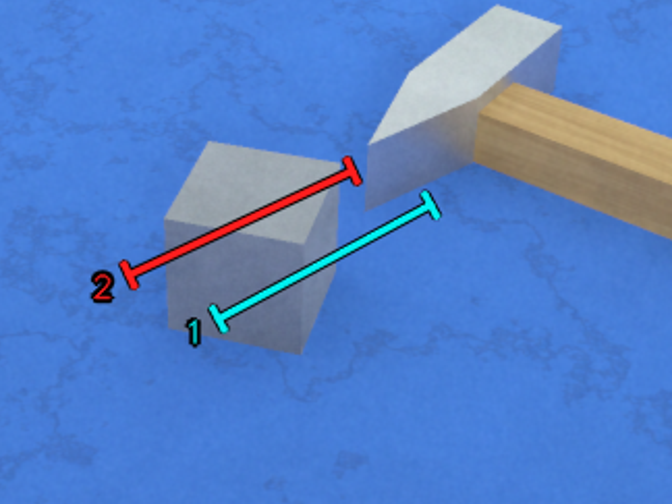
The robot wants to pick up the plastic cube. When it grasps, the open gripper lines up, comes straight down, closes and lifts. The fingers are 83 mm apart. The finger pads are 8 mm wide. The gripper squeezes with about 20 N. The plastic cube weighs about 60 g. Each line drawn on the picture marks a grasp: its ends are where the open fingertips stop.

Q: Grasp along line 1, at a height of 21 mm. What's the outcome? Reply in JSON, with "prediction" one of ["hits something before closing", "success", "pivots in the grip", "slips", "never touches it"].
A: {"prediction": "slips"}
